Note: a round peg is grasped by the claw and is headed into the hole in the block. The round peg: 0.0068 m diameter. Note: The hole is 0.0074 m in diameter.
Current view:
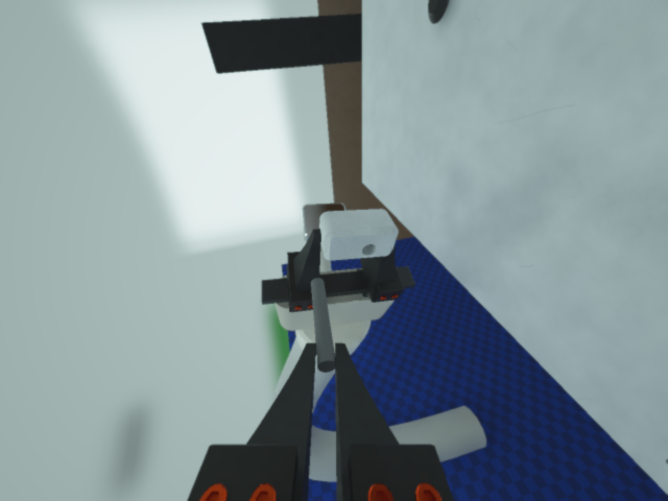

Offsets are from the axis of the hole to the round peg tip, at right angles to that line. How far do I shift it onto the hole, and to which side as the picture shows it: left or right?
30.2 mm to the right

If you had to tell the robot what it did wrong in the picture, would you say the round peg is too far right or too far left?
I'd say it's too far left.

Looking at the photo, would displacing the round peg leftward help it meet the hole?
No

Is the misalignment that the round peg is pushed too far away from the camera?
Yes

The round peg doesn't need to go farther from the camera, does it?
No, it doesn't.

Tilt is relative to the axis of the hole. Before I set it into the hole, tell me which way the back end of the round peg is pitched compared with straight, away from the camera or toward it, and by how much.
Toward the camera by 13°

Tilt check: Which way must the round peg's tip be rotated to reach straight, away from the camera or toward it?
The tip must be rotated 13° toward the camera.

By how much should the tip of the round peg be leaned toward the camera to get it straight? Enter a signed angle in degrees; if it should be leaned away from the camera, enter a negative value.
13°
